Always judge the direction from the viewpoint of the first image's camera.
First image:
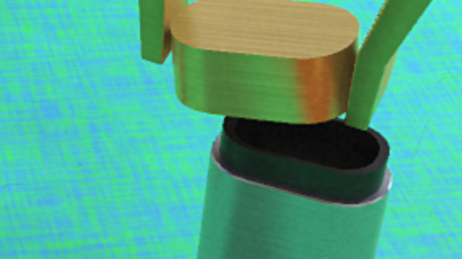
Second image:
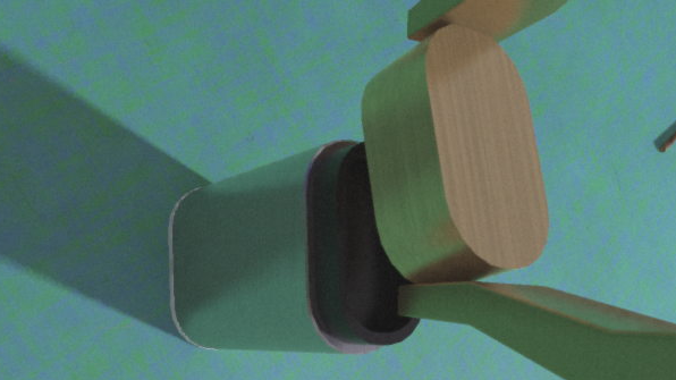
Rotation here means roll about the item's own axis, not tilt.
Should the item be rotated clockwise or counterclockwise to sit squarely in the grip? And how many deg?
clockwise, 4°

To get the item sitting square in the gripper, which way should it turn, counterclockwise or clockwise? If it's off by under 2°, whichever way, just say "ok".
clockwise
